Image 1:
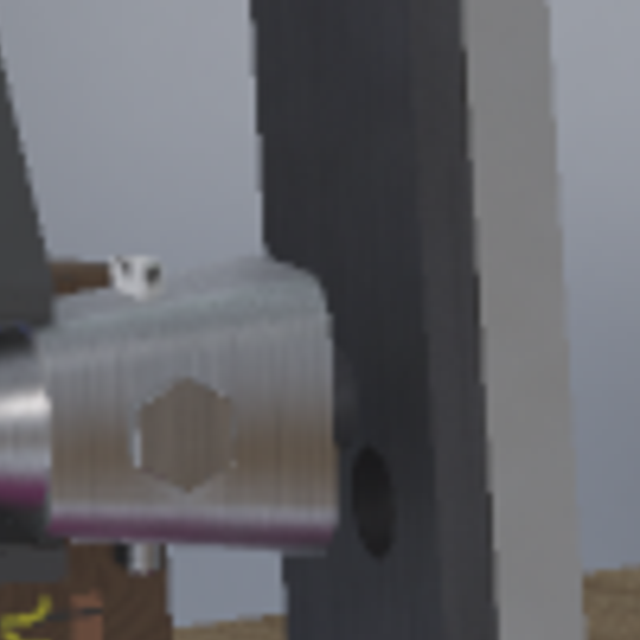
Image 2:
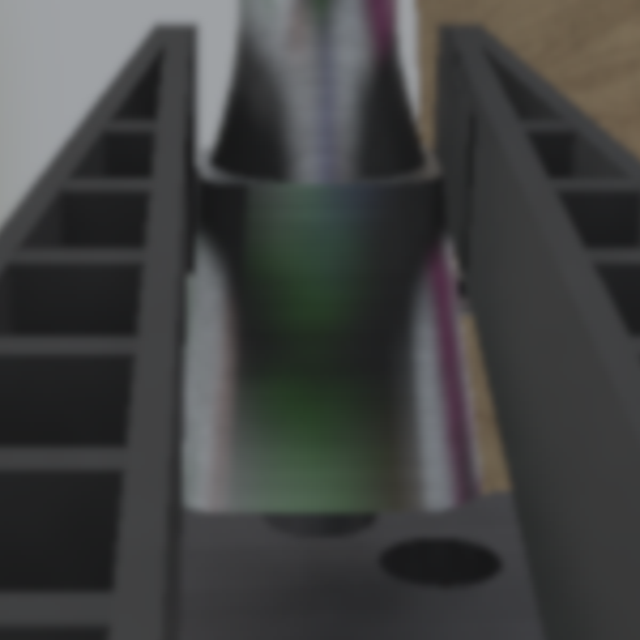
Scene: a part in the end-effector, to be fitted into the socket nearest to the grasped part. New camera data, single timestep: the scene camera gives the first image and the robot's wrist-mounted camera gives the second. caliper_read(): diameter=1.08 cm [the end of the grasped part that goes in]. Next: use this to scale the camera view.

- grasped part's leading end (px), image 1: [337, 398]
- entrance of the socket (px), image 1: [373, 502]
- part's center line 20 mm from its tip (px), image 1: [142, 413]
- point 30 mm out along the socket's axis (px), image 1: [81, 526]
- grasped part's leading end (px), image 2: [319, 515]
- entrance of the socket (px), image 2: [440, 561]
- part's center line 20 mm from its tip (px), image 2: [318, 300]
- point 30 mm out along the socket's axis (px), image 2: [443, 235]
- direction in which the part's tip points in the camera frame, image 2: [0.01, 0.98, 0.19]
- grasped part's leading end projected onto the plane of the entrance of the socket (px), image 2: [319, 556]
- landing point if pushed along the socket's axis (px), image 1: [375, 395]
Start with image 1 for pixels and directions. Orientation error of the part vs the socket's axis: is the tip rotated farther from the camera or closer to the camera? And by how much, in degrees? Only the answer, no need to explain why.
0 deg
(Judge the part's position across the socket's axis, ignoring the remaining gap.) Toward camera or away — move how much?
3 mm away from the camera.
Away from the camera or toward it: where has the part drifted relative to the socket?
Toward it
